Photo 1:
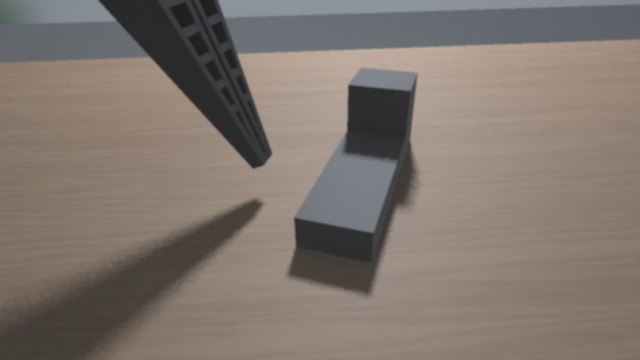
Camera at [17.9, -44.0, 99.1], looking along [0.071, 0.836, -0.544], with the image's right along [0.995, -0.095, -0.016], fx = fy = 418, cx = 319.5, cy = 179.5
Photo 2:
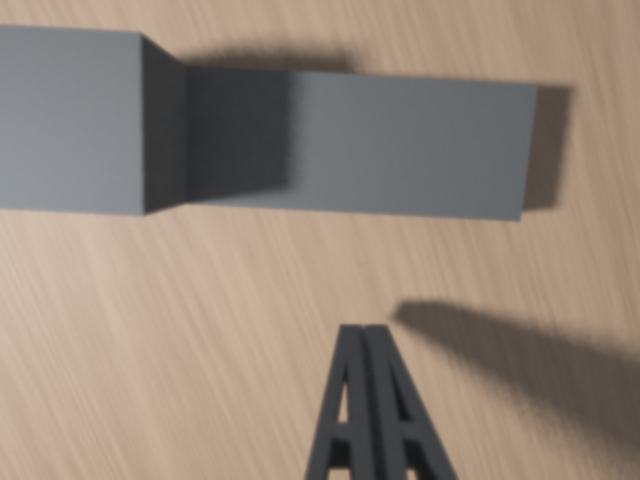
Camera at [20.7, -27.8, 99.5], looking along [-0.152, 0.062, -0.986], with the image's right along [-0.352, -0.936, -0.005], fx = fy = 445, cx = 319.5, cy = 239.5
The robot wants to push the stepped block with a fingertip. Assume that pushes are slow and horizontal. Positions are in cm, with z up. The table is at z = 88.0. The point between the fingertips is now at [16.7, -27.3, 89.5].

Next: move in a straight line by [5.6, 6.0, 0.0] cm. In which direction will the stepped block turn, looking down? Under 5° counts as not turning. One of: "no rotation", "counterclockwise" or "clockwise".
no rotation

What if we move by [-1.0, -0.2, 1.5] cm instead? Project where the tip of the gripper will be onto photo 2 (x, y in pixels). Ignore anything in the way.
[396, 399]
